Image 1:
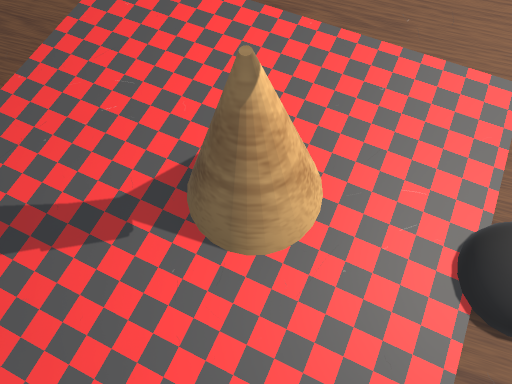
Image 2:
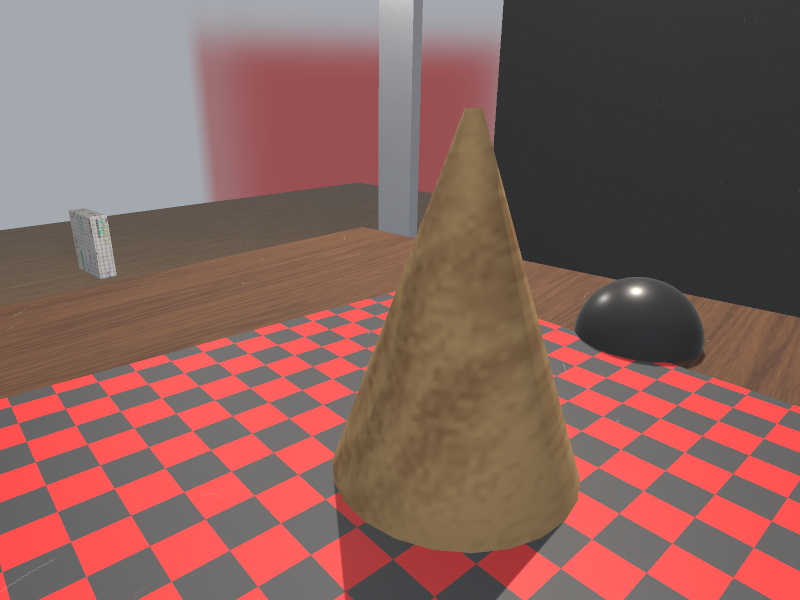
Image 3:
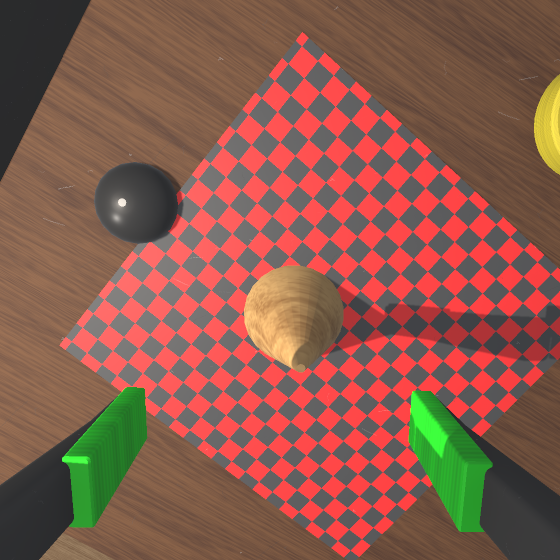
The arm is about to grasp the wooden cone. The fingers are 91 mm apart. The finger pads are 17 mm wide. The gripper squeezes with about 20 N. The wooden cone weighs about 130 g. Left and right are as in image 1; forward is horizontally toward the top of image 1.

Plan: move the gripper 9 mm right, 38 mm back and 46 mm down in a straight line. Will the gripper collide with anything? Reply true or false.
false
